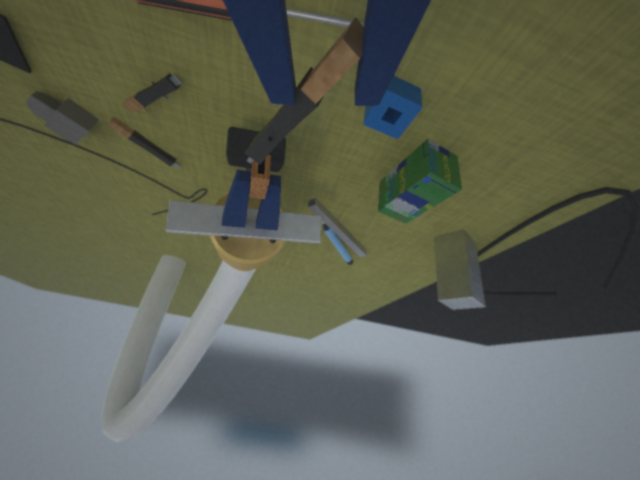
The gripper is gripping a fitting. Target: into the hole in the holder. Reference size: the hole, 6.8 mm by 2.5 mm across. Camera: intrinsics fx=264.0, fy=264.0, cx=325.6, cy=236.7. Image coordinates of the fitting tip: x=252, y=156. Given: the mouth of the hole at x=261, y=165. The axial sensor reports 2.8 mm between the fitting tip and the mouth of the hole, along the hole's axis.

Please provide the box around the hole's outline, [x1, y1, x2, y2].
[257, 157, 265, 174]

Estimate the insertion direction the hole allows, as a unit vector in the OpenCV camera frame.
[-0.30, 0.20, 0.93]

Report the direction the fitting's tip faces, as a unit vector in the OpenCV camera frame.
[-0.58, 0.16, 0.80]

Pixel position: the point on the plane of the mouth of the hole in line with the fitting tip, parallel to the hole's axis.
x=251, y=160

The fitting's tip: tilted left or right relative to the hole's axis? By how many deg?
18° left

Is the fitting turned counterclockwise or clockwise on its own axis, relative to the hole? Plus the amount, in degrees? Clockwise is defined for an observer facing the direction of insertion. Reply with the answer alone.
24° clockwise

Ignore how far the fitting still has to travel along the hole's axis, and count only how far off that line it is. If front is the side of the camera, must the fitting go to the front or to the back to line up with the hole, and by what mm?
To the front, 2 mm.

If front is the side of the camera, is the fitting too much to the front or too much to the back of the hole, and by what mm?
Too much to the back, 2 mm.

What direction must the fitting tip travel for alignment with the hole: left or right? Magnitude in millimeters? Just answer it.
4 mm right

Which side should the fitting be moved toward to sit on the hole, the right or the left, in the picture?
right

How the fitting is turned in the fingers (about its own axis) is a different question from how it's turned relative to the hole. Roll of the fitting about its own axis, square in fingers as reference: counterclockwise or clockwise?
Clockwise
